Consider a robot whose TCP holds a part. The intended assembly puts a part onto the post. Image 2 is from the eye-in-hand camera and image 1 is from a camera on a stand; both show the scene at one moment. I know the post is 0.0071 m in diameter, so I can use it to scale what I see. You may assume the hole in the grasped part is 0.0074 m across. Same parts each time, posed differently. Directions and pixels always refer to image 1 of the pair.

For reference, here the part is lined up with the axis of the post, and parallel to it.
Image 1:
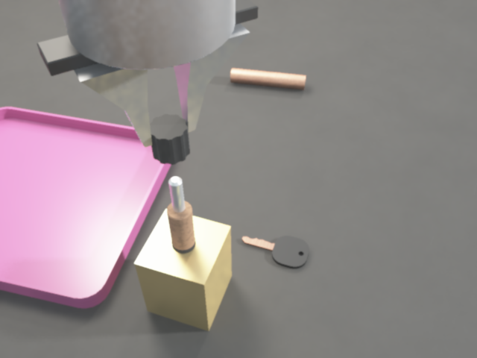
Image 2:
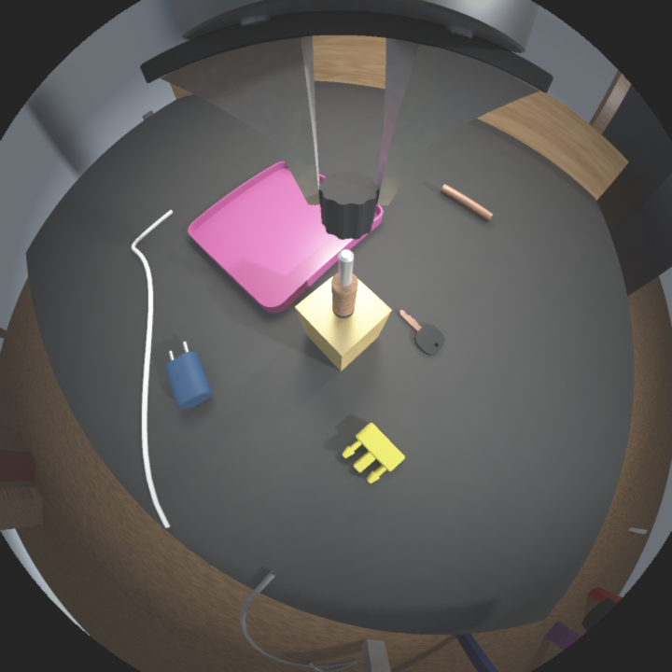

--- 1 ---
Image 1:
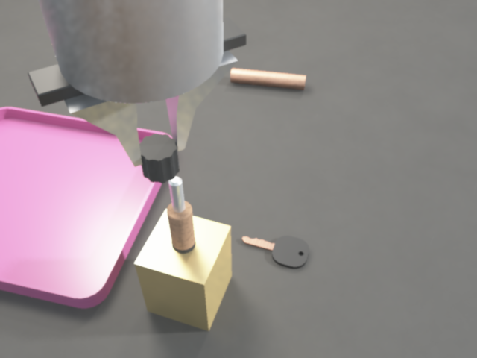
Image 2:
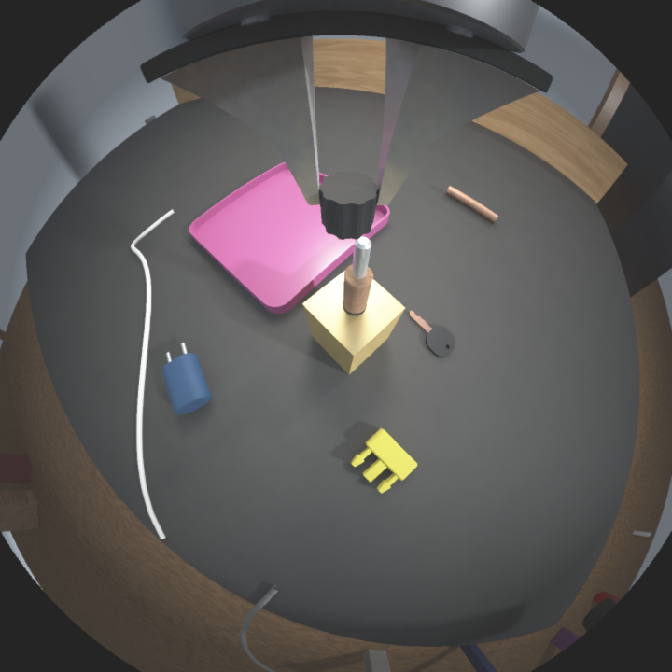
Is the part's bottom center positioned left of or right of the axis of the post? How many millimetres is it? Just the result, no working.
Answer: left, 6.5 mm
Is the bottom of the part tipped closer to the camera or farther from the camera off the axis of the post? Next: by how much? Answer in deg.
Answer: farther, 2°

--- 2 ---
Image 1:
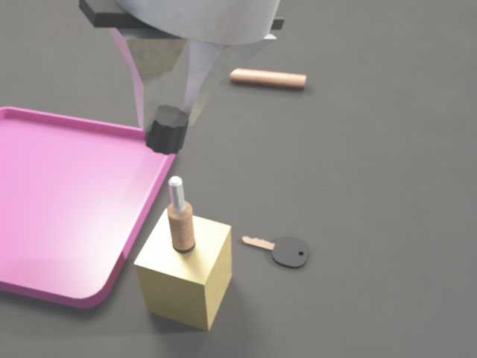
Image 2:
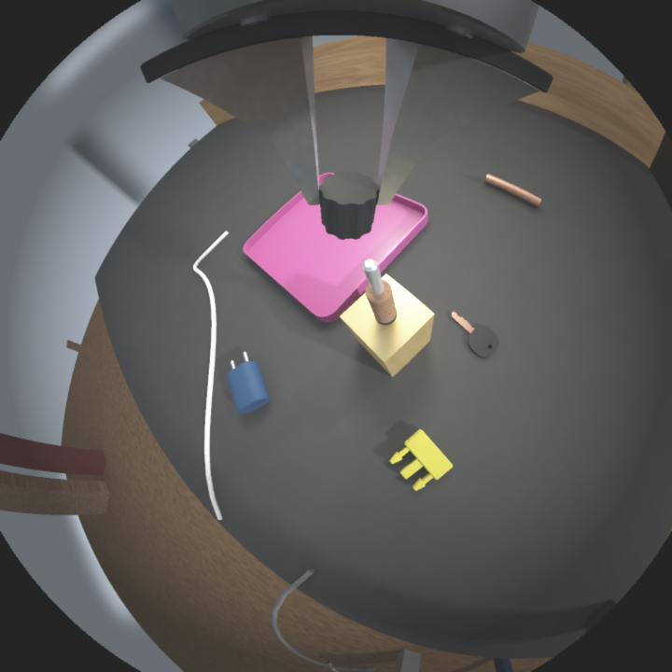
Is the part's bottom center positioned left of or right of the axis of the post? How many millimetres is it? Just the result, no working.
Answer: left, 3.3 mm
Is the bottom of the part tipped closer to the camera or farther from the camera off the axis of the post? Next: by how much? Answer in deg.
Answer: closer, 5°

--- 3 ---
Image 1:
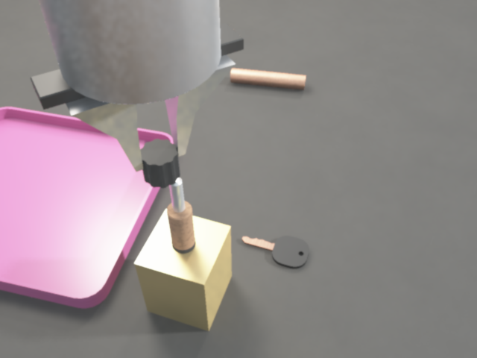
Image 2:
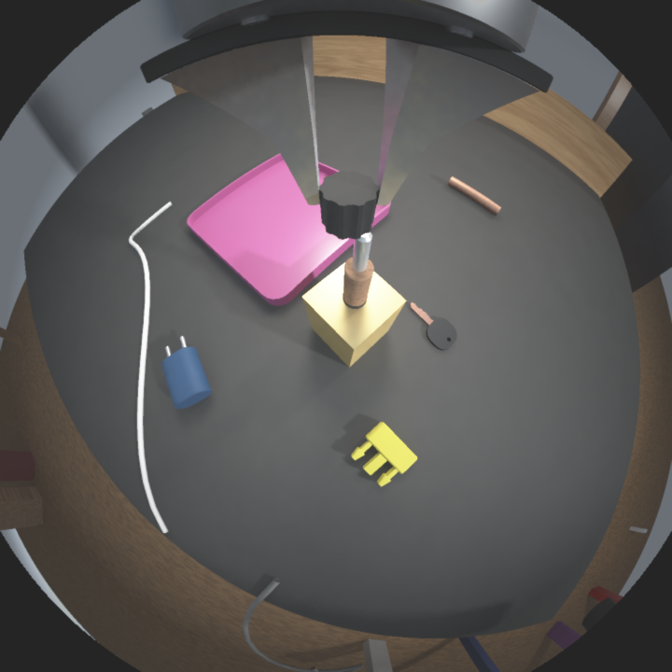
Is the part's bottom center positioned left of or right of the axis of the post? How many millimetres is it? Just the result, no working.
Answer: left, 6.4 mm
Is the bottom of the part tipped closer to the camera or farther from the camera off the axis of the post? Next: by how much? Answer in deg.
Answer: farther, 1°

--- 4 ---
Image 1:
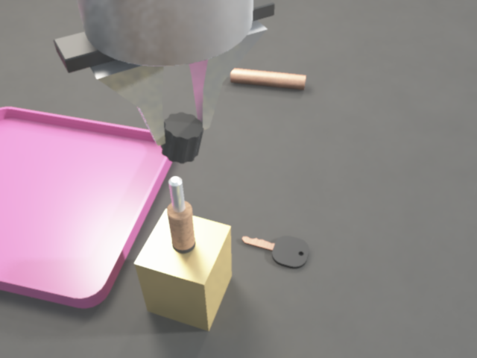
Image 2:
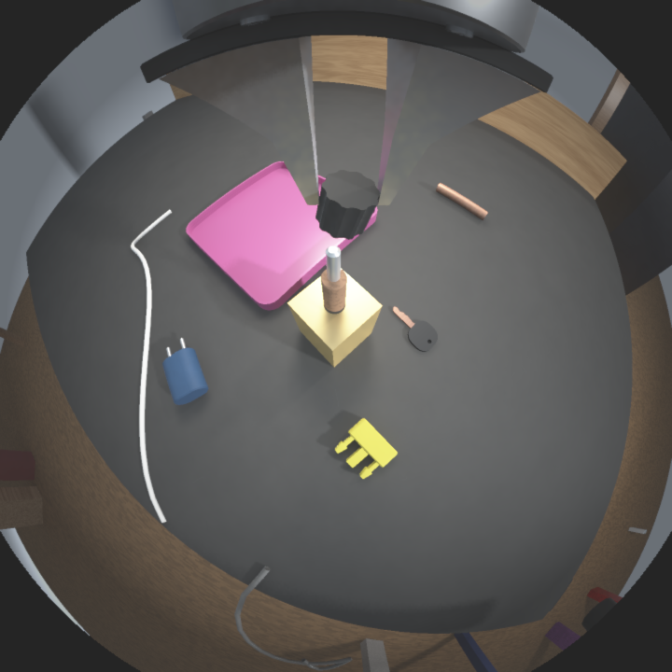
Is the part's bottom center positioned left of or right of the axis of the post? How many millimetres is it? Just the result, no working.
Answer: right, 4.2 mm
